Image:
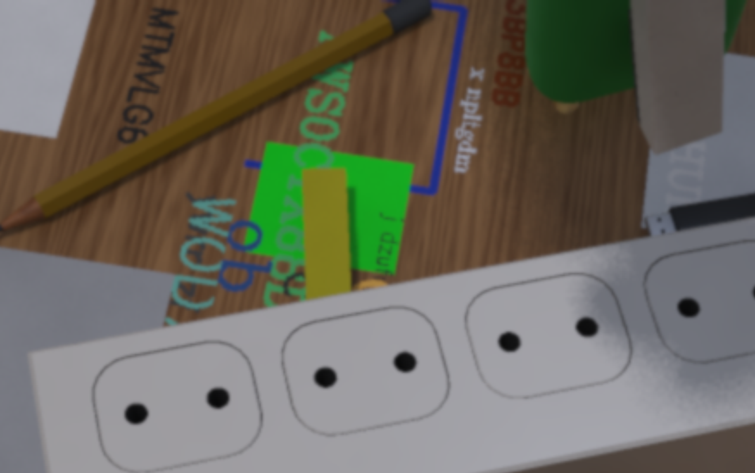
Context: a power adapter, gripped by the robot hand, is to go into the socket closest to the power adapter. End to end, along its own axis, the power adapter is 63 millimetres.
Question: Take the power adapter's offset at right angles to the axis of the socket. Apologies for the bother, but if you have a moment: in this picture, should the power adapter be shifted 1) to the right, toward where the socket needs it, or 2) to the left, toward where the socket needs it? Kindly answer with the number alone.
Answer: 1
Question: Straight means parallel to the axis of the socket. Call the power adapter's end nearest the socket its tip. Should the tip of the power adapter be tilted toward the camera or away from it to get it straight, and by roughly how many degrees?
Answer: Toward the camera, 16°
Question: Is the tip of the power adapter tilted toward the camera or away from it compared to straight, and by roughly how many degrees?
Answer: Away from the camera, 16°
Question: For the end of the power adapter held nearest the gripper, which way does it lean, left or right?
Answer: left
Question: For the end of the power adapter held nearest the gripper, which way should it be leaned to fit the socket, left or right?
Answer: right
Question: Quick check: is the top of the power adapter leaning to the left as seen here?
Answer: Yes.
